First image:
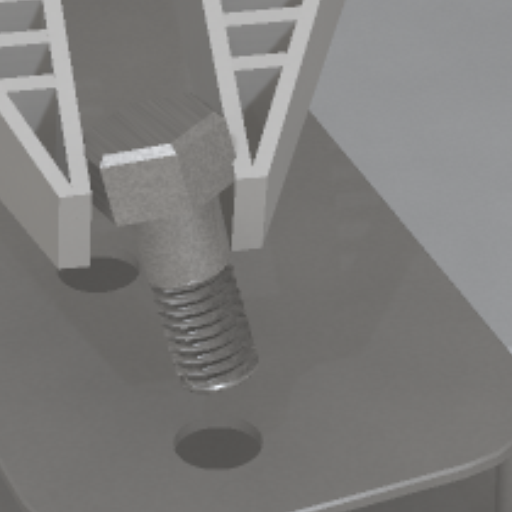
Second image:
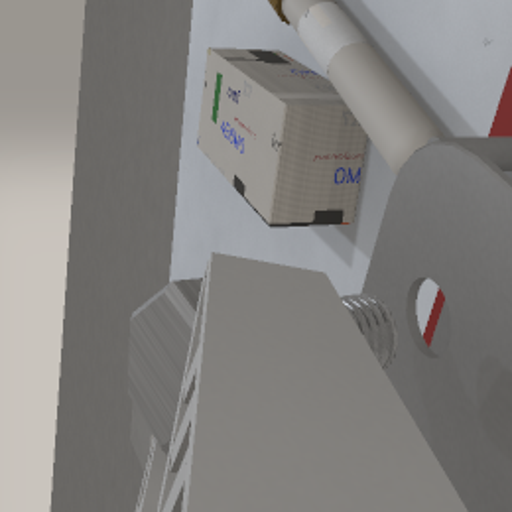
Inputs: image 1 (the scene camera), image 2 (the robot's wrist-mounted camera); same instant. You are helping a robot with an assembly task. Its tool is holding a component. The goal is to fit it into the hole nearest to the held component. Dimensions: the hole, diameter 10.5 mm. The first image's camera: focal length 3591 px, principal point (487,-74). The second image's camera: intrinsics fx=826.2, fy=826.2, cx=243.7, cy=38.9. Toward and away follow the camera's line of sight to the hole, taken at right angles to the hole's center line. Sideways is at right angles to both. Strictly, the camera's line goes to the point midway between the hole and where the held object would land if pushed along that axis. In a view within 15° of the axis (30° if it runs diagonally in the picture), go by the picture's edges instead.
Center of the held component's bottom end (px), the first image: (219,373)
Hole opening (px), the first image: (218,442)
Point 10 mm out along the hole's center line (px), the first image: (217,373)
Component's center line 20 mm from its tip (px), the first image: (175,222)
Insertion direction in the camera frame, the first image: [-0.03, 0.88, 0.48]
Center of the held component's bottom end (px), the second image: (371,332)
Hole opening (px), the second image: (427,317)
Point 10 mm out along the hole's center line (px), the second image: (363,323)
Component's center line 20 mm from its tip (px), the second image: (253,352)
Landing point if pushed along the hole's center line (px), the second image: (430,325)
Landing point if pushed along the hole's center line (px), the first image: (220,436)
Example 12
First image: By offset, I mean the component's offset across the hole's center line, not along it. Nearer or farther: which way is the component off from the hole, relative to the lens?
Farther
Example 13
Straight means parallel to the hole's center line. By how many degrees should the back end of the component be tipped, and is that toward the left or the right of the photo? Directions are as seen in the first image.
14°, toward the right.
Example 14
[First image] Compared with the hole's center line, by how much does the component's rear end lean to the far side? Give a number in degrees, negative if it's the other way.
9
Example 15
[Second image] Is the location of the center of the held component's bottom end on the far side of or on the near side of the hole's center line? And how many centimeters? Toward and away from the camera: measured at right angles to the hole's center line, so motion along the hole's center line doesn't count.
0.02 cm to the near side
